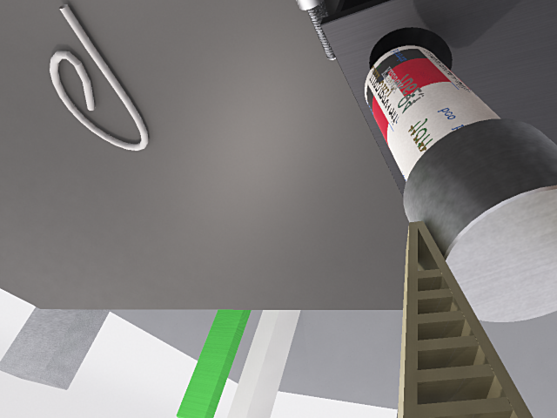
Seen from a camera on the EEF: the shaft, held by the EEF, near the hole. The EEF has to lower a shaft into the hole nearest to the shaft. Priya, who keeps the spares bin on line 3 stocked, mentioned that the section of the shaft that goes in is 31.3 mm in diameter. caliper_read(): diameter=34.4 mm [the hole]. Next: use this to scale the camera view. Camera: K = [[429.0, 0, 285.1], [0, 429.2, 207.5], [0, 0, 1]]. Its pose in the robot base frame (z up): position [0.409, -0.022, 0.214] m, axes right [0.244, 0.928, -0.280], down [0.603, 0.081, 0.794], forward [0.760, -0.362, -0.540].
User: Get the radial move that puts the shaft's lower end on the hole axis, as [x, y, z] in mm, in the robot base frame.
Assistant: [1.7, 1.0, 0.0]

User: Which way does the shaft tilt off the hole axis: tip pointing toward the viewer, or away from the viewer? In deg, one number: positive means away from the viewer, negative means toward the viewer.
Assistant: 19

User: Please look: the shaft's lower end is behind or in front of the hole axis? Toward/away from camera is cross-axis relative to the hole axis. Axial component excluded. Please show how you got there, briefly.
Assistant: Tip at [402, 83], hole at [409, 64]
Gap along the axis ≈ 15.2 mm
Pushed straight in, it lands at [406, 61]
Its miss has a component of 3.0 px toward the viewer
Scale that way ≈ 2.03 px/mm
Offset = 3.0 / 2.03 = 1.5 mm
Answer: In front

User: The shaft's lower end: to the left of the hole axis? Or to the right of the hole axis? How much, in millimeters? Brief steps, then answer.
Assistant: Tip at [402, 83], hole at [409, 64]
Gap along the axis ≈ 15.2 mm
Pushed straight in, it lands at [406, 61]
Its miss has a component of 3.2 px to the left
Scale that way ≈ 2.4 px/mm
Offset = 3.2 / 2.4 = 1.3 mm
Answer: Left, 1.3 mm

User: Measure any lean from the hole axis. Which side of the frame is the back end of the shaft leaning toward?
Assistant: Right

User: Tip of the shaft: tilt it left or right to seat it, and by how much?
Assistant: Right by 19°
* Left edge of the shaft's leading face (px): [369, 83]
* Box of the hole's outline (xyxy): [369, 27, 452, 96]
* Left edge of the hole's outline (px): [369, 59]
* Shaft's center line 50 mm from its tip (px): [444, 141]
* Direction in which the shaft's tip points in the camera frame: [-0.05, -0.59, 0.80]
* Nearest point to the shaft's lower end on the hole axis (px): [404, 87]
